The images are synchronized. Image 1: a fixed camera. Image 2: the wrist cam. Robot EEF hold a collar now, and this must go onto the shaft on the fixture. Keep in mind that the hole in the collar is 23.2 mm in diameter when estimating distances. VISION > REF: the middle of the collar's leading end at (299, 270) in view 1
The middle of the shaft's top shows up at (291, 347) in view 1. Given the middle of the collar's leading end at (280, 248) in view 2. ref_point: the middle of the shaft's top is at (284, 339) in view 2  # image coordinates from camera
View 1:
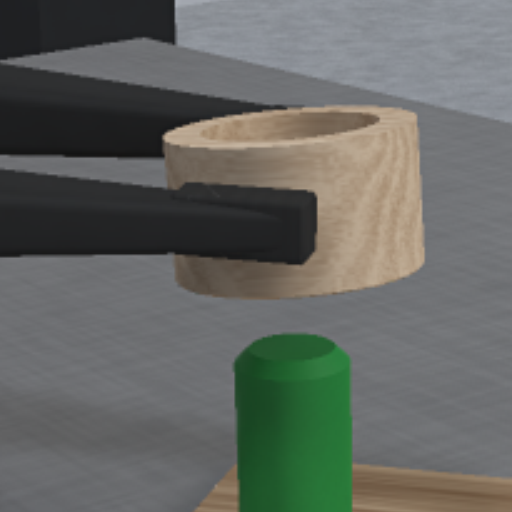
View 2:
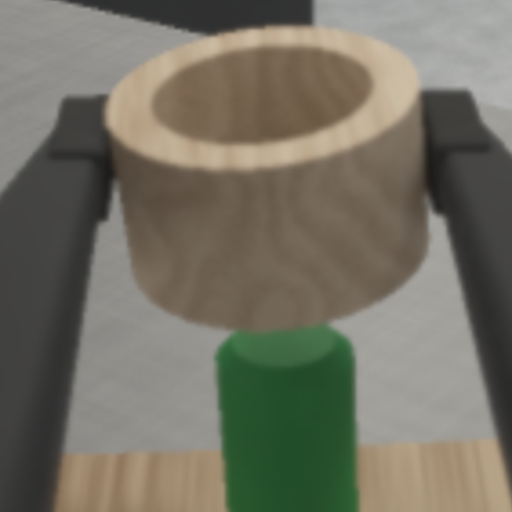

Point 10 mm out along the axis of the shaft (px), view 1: (290, 274)
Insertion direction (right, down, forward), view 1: [0.06, 0.93, 0.35]
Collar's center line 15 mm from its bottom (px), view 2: (265, 126)
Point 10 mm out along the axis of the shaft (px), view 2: (280, 259)
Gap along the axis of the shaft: 11 mm
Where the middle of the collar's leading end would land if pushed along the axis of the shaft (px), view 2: (284, 333)
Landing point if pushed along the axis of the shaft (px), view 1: (300, 347)
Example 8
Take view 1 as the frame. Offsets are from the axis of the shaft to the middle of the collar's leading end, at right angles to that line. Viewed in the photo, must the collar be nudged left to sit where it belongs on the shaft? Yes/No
Yes
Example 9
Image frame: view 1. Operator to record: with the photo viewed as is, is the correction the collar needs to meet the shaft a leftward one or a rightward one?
Leftward
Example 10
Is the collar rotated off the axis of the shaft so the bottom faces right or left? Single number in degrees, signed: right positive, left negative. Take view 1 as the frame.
3
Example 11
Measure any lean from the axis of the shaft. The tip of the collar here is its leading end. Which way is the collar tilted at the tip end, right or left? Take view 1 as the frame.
Right
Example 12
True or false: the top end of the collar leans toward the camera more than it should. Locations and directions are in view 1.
False
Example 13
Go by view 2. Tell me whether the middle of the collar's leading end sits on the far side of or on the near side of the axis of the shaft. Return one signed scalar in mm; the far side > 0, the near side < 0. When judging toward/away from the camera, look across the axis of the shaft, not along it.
1
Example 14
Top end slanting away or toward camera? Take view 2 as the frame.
toward
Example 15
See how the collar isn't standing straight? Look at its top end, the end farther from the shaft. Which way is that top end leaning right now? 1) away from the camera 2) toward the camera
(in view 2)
2
